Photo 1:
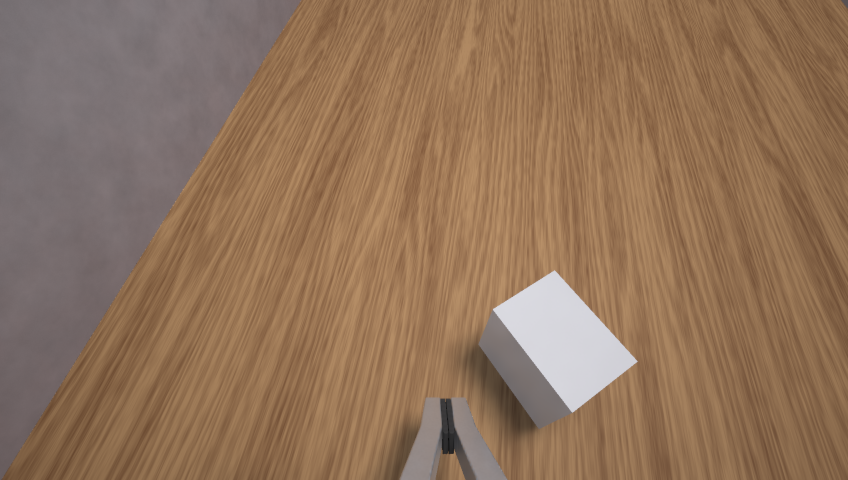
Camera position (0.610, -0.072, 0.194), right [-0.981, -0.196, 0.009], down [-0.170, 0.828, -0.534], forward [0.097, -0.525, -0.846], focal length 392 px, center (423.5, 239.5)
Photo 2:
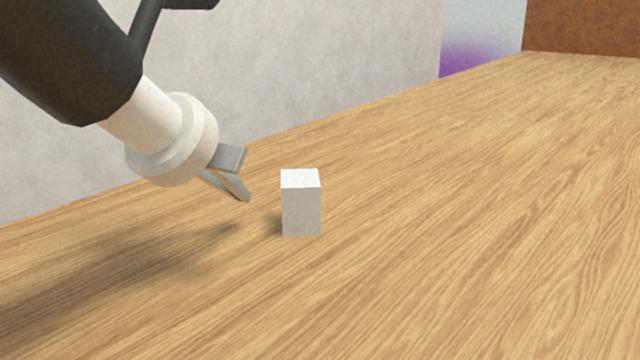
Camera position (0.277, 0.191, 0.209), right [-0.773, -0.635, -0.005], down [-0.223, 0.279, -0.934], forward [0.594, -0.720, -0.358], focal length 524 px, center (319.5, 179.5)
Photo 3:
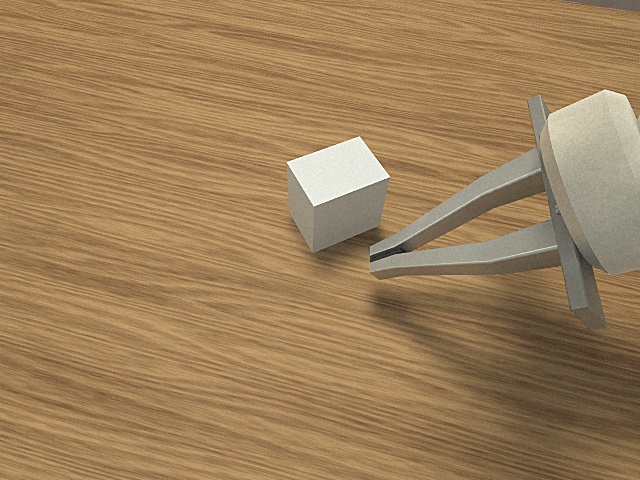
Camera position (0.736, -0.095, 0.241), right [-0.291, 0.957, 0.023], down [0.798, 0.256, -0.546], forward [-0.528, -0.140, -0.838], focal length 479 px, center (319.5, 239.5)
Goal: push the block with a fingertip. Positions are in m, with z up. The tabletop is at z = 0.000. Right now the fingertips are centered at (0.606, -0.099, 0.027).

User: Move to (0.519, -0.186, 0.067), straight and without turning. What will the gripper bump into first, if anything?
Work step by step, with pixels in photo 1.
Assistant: Path of the gripper's tip: (445, 408) to (695, 211)
Height above the table: 0.027 m to 0.067 m
After 0.028 m, a finger hits the block at (521, 354).
Answer: The block
